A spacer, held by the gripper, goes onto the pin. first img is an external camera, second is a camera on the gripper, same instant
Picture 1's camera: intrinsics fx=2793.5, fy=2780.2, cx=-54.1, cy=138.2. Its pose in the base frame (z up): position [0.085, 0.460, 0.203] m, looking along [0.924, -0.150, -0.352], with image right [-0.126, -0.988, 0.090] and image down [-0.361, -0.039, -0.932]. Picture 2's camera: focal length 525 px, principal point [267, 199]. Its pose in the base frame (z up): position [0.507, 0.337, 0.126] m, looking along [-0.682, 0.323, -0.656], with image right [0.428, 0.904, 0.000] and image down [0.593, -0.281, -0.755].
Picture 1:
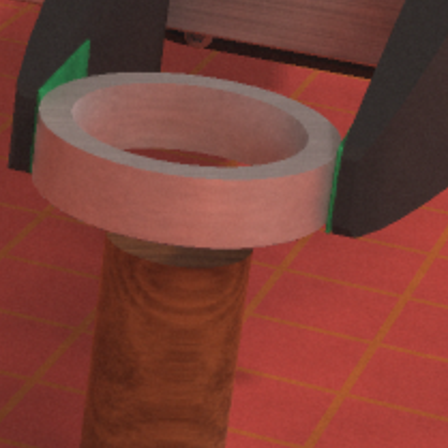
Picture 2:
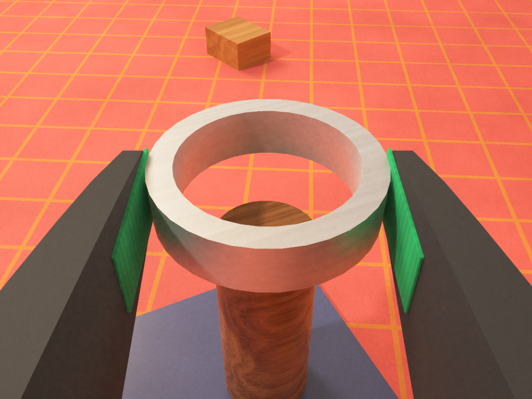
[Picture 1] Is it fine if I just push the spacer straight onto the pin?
Yes. It's lined up and straight, so push it straight on.
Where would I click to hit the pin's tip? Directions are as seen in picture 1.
[179, 237]
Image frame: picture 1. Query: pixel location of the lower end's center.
[181, 190]
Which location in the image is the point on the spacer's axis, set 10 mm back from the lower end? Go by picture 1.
[189, 124]
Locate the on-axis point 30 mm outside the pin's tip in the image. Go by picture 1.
[205, 38]
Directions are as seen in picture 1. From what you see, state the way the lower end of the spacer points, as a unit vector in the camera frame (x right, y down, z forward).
[-0.09, 0.93, 0.35]
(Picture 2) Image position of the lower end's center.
[267, 204]
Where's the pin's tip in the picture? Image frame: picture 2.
[265, 236]
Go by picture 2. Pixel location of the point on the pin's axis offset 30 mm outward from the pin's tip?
[264, 101]
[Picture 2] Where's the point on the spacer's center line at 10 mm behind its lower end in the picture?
[267, 161]
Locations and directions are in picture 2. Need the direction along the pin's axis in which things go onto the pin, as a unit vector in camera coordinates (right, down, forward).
[0.00, 0.75, 0.66]
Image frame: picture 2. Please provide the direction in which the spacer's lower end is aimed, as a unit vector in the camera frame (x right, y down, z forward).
[0.00, 0.75, 0.66]
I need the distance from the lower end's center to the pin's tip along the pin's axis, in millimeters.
7.5 mm
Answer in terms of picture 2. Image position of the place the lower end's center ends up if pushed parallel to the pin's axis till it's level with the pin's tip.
[267, 233]
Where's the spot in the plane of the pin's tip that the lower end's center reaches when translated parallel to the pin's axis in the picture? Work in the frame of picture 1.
[175, 239]
